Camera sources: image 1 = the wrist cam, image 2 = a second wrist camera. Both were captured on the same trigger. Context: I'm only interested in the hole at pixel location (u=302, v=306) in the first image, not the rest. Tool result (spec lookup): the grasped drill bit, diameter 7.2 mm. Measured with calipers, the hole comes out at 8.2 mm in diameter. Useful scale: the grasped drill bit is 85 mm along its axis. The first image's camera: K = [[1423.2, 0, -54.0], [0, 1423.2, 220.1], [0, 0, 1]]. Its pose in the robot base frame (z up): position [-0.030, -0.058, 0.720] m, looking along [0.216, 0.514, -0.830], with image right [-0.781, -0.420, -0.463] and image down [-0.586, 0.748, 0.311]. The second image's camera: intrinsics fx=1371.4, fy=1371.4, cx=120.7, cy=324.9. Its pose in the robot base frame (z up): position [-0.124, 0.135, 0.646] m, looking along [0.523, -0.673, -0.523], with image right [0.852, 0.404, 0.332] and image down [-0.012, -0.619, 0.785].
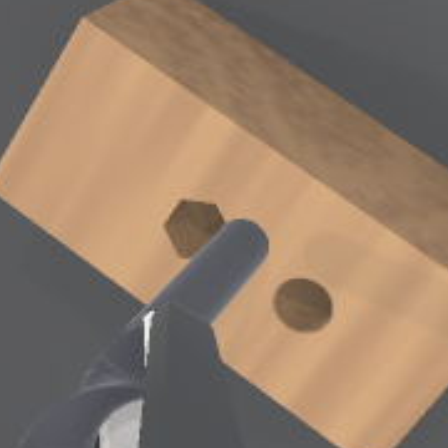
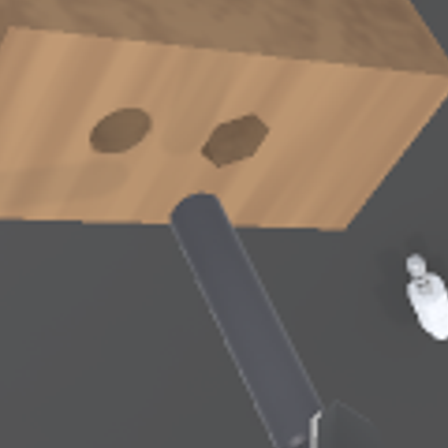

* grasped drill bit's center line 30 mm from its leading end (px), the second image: [282, 392]
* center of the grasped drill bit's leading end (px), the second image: [192, 207]
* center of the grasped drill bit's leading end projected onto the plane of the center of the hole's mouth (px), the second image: [174, 170]
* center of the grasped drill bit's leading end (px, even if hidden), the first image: [244, 242]
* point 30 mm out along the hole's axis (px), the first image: [239, 394]
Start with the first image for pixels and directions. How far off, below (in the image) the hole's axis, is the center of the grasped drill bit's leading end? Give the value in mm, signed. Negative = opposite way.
-10.7
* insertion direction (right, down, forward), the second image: [-0.33, -0.79, 0.52]
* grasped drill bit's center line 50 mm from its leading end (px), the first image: [108, 394]
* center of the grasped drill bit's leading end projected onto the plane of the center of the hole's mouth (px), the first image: [258, 226]
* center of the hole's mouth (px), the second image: [121, 132]
